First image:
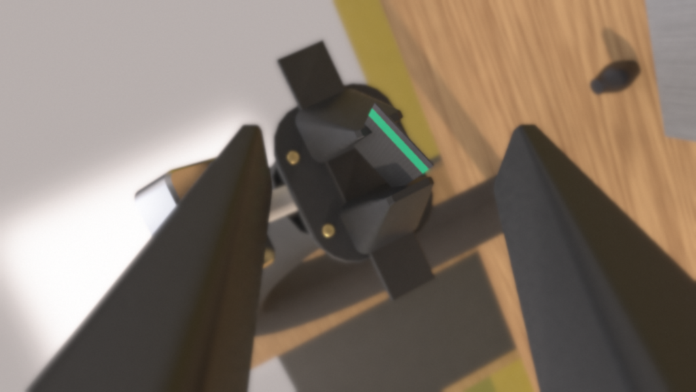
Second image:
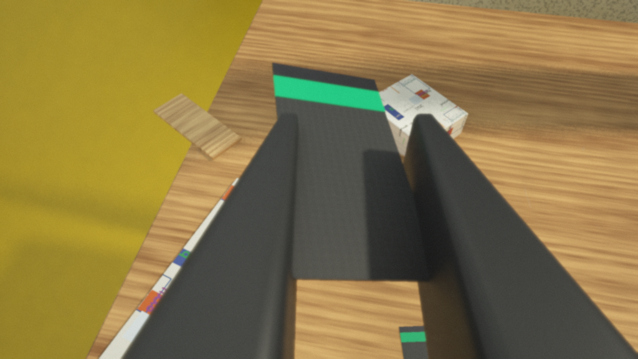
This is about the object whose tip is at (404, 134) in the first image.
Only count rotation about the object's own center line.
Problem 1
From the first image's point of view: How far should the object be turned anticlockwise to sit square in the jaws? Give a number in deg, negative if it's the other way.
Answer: -16.2
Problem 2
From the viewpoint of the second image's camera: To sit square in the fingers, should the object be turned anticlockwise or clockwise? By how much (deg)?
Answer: 16.2 deg anticlockwise
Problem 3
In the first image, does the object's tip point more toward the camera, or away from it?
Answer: Toward
